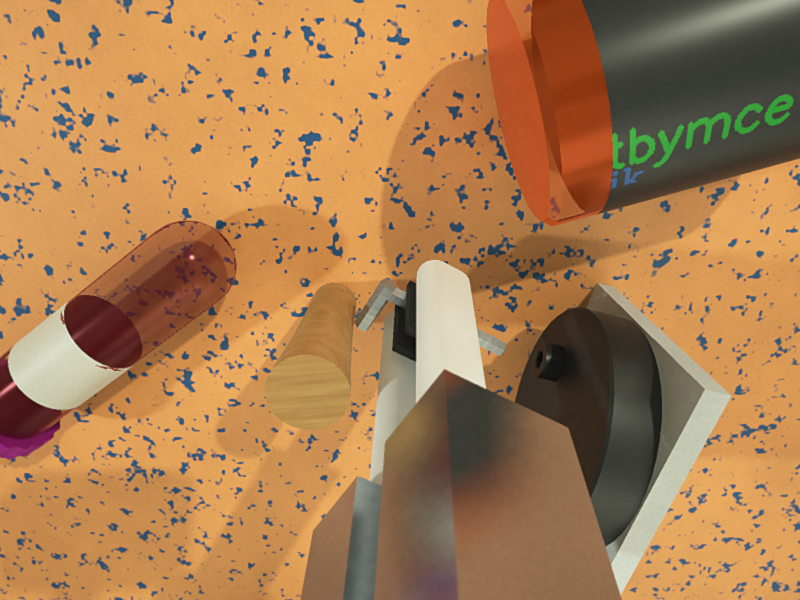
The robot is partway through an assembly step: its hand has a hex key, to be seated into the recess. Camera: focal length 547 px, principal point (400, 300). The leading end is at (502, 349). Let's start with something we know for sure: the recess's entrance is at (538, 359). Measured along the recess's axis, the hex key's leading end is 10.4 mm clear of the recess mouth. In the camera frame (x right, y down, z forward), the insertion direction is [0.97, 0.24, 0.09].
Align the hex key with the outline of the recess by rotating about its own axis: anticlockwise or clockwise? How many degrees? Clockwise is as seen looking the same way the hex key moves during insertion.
Hard to tell from this view: probably between 2° clockwise and 26° anticlockwise. I'd look again from closer, or from another side.

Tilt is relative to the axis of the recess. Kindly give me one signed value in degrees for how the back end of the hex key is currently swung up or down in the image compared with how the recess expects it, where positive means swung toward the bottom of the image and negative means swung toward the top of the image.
-12°

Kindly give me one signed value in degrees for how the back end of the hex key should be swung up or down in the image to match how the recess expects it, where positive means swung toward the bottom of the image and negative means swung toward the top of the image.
+12°

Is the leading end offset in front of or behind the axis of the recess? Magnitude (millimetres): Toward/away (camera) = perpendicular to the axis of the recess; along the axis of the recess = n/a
Behind, 2.8 mm

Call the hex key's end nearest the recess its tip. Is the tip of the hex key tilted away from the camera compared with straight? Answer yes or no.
yes

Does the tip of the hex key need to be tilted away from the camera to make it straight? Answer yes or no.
no
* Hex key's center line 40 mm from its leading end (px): (383, 289)
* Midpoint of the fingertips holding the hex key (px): (425, 302)
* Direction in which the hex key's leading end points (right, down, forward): [0.87, 0.43, 0.25]
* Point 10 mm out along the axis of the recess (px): (506, 351)
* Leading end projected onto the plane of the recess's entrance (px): (535, 357)
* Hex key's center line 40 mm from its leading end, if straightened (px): (369, 317)
